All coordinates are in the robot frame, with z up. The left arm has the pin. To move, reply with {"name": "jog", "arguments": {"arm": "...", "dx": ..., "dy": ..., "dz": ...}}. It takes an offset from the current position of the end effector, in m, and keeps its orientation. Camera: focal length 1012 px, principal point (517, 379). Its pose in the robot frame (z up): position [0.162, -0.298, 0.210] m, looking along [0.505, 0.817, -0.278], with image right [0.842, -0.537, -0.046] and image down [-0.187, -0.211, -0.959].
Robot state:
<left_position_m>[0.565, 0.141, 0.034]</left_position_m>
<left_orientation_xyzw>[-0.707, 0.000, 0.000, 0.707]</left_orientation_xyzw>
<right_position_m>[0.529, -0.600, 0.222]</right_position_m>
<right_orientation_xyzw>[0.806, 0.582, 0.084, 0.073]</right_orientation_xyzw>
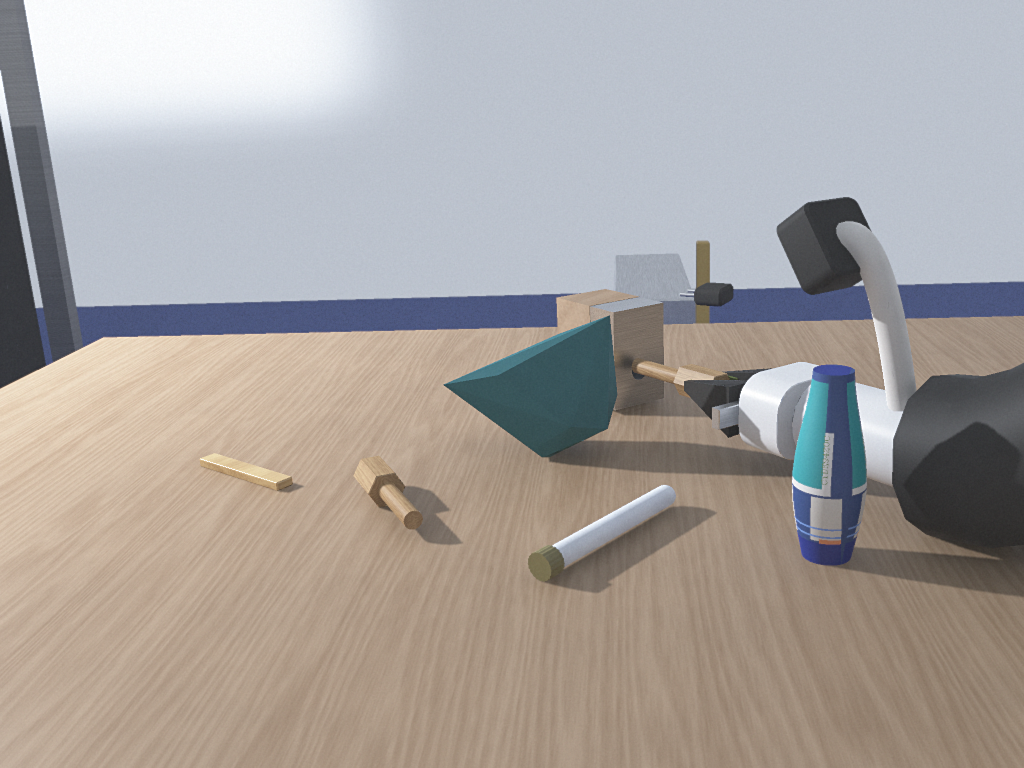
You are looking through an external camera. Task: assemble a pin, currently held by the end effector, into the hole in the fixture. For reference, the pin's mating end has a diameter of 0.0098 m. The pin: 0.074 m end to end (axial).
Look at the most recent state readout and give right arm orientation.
[0.806, 0.582, 0.084, 0.073]
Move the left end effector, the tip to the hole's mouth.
{"name": "jog", "arguments": {"arm": "left", "dx": 0.006, "dy": 0.005, "dz": -0.005}}
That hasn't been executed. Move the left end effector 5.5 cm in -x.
{"name": "jog", "arguments": {"arm": "left", "dx": -0.055, "dy": 0.000, "dz": 0.000}}
